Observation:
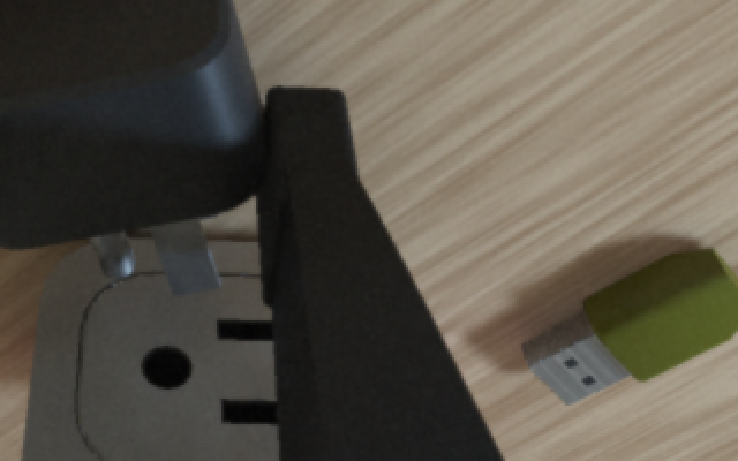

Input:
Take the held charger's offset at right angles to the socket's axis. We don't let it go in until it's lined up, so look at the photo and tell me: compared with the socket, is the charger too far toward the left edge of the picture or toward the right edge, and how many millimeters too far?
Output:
Toward the left edge, 7.9 mm

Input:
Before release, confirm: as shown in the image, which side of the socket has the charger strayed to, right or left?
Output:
Left

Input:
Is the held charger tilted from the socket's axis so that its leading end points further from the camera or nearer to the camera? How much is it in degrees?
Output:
Further, 2°

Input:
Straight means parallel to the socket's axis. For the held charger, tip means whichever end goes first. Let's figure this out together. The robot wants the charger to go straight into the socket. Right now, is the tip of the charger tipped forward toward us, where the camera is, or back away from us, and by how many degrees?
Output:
Back away from us, 2 degrees.

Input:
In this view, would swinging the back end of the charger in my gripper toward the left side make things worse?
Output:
Yes

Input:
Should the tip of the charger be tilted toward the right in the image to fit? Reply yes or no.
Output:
no

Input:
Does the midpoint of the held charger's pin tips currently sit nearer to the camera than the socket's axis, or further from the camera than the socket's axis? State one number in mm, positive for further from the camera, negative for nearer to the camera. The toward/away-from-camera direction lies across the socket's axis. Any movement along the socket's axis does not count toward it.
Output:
+11.6

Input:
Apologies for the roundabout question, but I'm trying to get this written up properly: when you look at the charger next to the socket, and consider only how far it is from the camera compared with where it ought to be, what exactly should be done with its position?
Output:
Move it closer to the camera
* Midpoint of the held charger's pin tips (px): (161, 260)
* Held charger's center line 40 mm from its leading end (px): (76, 31)
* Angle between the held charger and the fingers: 92°
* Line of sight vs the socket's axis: 39°
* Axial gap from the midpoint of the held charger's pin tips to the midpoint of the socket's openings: 6.5 mm
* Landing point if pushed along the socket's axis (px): (158, 293)
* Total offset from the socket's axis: 14.0 mm
